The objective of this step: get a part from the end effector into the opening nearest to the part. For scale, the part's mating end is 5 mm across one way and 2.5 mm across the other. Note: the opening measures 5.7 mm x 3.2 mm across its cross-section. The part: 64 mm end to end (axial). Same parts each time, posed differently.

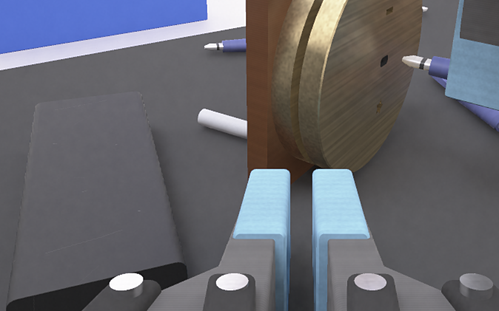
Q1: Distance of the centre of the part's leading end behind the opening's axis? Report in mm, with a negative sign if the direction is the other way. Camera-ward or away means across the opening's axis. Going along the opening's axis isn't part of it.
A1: 0.4
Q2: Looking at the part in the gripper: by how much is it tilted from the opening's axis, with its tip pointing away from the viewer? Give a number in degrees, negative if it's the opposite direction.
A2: -7.9
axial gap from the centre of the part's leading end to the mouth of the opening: 5.8 mm

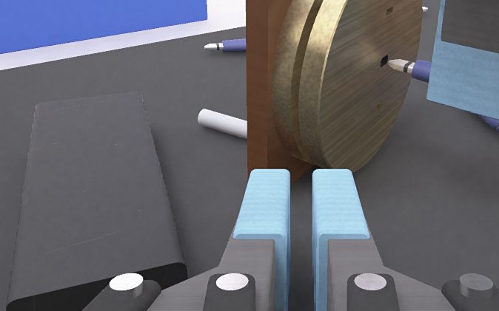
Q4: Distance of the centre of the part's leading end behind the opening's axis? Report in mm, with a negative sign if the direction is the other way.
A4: 0.0
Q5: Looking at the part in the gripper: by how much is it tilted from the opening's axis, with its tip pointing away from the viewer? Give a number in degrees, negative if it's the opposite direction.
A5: 0.0
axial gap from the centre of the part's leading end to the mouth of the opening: 1.7 mm

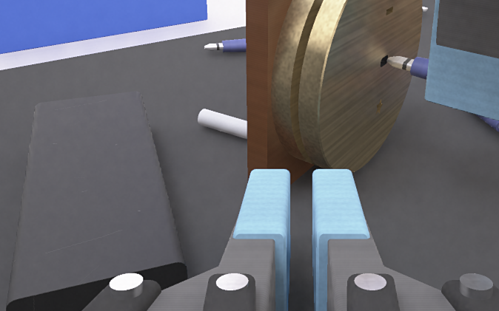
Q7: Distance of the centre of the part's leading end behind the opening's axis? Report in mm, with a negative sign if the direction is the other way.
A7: 2.3
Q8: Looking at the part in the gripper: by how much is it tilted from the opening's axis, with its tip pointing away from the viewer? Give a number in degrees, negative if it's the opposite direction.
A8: 0.0
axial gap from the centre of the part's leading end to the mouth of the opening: 0.4 mm

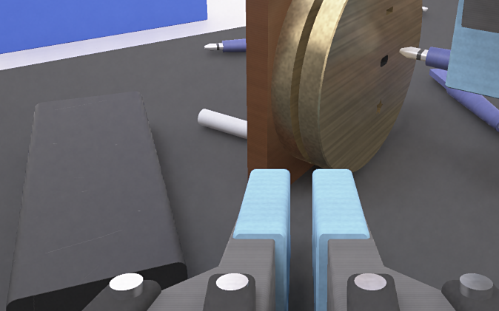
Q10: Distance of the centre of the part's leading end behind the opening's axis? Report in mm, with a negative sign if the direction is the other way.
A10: 0.4
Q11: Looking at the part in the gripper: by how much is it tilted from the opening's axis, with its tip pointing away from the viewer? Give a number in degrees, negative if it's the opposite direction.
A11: -4.8
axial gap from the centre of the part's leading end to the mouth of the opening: 4.3 mm

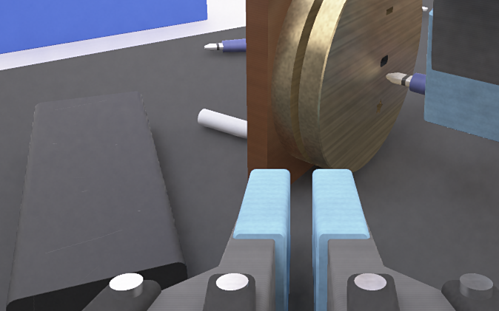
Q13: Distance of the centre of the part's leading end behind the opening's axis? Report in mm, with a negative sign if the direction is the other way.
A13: 1.9
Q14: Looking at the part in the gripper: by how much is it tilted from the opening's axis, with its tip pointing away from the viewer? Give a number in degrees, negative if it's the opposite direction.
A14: 1.6
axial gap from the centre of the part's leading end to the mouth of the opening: 1.7 mm

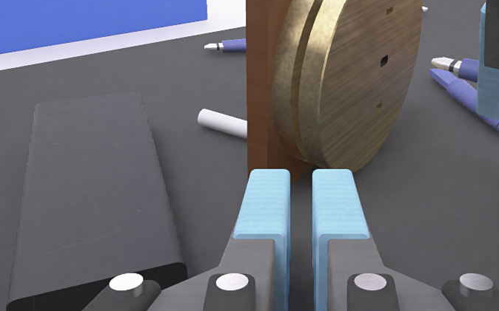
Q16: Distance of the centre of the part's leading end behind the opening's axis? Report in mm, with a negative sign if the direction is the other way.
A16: -1.8
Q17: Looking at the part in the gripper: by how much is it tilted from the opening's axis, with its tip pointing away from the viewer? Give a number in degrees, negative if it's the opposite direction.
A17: 0.0
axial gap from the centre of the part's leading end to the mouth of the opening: 15.7 mm

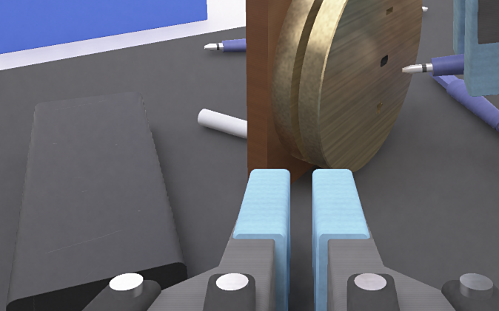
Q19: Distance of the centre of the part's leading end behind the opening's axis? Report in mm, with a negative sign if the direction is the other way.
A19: 1.5
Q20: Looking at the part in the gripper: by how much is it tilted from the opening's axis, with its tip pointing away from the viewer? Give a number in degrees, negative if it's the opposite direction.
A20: -22.3
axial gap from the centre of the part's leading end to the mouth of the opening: 6.2 mm

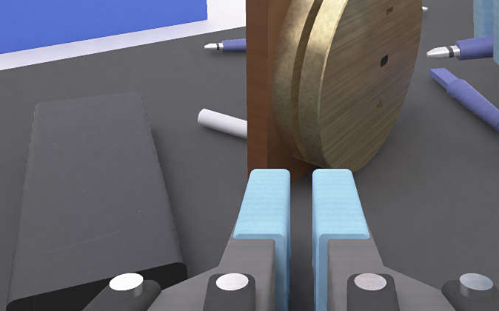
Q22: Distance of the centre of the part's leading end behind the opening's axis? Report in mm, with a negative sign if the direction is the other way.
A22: -1.8
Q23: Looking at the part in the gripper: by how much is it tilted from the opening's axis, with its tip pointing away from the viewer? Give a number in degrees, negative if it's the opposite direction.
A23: -27.9
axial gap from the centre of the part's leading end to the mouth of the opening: 13.7 mm
